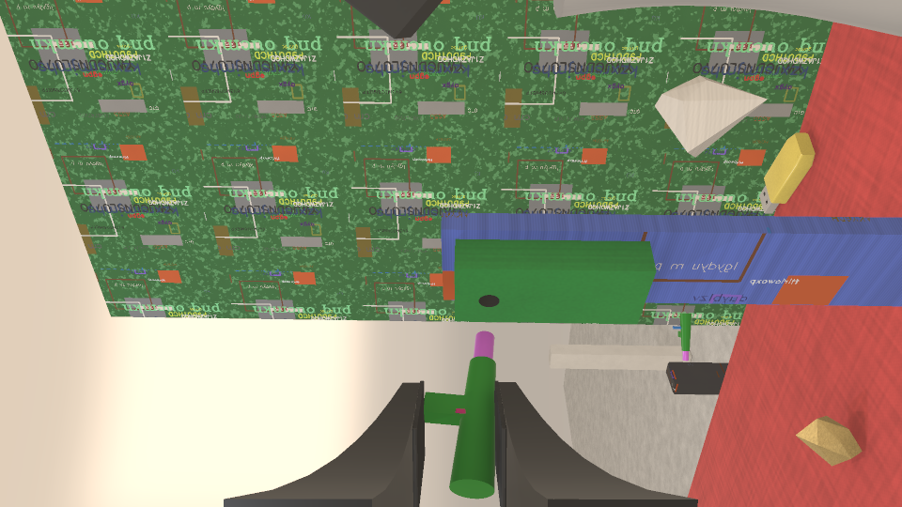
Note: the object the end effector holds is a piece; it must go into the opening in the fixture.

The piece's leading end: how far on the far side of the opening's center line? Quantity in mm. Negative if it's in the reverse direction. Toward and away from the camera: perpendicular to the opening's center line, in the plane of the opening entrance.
3
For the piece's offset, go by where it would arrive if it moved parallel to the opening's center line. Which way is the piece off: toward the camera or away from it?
Away from the camera, 3 mm.
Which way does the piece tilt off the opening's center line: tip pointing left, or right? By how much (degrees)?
Right, 4.4°
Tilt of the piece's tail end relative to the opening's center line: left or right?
Left
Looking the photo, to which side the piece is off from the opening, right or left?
Left
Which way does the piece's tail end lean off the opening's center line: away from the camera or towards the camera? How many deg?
Towards, 2.9°
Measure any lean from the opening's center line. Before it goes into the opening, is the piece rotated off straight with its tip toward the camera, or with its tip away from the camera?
It's rotated with its tip away from the camera.
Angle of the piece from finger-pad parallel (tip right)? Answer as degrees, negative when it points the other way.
5.7
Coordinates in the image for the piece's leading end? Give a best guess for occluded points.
(485, 336)
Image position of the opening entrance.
(489, 301)
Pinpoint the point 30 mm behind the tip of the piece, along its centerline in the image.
(473, 469)
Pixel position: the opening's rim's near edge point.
(489, 294)
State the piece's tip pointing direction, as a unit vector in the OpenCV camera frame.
[0.10, -0.73, 0.67]
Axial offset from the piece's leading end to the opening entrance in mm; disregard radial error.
7 mm
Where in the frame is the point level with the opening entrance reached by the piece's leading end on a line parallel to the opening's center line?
(484, 307)
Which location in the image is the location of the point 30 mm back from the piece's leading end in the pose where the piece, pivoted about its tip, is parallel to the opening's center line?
(486, 473)
